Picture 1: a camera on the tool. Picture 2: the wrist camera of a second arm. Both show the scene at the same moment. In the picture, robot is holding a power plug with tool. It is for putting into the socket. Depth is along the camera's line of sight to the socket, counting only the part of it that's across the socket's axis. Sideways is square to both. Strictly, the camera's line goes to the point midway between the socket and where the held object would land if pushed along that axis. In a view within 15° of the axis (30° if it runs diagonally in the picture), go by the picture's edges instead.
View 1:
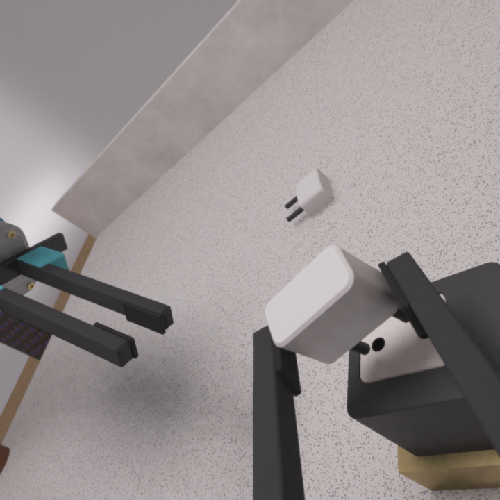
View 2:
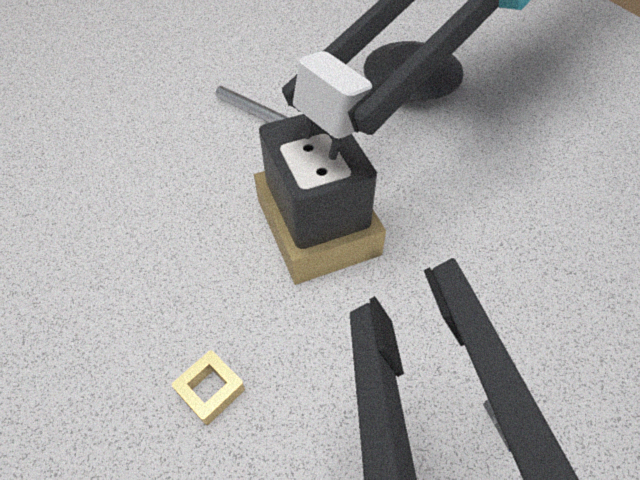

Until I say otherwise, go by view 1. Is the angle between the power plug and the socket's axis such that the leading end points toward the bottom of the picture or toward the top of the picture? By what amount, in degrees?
Up, 8 degrees
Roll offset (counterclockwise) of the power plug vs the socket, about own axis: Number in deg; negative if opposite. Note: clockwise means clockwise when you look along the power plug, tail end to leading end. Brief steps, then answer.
Across its leading end, its midline runs from (361, 352) to (412, 313)
Matched to the socket, that would run from (358, 341) to (416, 324)
So it's rolled about 22° counterclockwise
So: +22
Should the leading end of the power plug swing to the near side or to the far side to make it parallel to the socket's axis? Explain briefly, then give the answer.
Leading end at (386, 333)
30 mm back along its center line: (330, 307)
If it were straight, that would be at (330, 291)
The difference has a component of 8.6 px to the near side
At about 2.03 px/mm, that's 8.6 / 2.03 = 4.2 mm
Its tail end leans asin(4.2 / 30) = 8° that way, so its leading end points to the far side
So: Near side
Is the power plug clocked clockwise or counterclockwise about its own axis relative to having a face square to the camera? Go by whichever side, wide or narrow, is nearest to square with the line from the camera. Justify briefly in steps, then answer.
Across its leading end, its midline runs from (361, 352) to (412, 313)
Square to the camera, that would run from (372, 364) to (399, 303)
So it's rolled about 32° clockwise
So: Clockwise
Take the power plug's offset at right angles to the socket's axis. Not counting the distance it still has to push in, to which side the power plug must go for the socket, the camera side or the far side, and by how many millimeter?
To the far side, 1.2 mm.
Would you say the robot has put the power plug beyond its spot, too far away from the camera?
No
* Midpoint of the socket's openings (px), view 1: (401, 337)
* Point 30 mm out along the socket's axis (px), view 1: (348, 297)
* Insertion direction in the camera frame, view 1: [0.72, 0.53, 0.45]
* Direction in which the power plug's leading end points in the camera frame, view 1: [0.74, 0.37, 0.57]
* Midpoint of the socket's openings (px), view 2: (314, 159)
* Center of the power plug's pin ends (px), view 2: (319, 147)
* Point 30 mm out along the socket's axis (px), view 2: (313, 112)
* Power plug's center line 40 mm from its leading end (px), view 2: (334, 75)
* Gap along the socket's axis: 8.1 mm
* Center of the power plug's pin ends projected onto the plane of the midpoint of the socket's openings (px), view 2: (319, 159)
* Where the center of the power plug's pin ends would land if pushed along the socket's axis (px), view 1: (399, 343)
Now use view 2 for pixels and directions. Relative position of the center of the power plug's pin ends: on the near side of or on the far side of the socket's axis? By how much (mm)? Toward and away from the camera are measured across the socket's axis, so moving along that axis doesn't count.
Far side, 0.2 mm
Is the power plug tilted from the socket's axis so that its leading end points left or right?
Left
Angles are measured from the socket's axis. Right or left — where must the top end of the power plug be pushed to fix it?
It must be pushed to the left.
